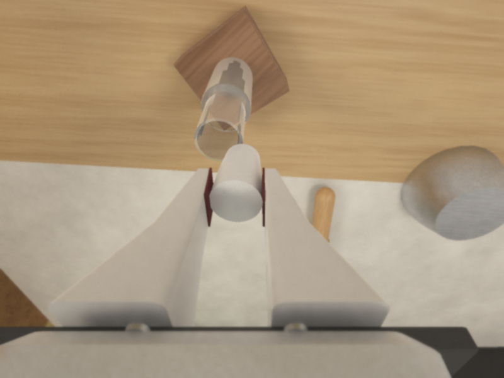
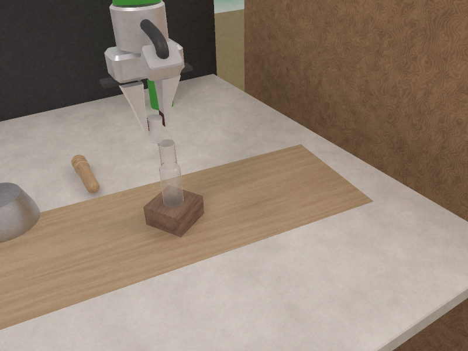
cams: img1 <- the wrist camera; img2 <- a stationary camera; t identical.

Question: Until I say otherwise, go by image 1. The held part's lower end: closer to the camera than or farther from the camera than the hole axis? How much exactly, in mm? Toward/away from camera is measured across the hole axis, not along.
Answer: Farther, 6.3 mm
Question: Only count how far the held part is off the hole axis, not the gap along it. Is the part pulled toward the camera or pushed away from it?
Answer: pushed
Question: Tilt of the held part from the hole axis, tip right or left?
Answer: Right
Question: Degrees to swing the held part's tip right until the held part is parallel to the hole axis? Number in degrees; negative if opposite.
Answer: -2.4
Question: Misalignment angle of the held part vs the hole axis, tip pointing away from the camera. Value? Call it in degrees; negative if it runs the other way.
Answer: 0.8
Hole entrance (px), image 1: (218, 140)
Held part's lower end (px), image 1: (242, 159)
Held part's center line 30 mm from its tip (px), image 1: (237, 193)
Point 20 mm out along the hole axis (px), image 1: (213, 161)
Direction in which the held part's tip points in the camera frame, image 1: [0.05, -0.59, 0.80]
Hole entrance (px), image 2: (166, 143)
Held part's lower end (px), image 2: (155, 140)
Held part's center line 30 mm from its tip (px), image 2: (154, 121)
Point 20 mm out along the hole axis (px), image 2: (165, 130)
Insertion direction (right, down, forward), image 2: [0.02, 0.84, 0.55]
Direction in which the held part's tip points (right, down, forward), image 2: [-0.03, 0.84, 0.55]
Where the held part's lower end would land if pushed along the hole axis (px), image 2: (156, 142)
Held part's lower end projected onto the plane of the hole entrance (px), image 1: (243, 155)
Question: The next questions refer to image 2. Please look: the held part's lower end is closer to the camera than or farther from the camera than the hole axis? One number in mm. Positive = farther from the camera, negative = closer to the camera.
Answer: 4.6
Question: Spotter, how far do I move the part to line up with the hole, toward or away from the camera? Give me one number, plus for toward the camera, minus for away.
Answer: +4.6 mm
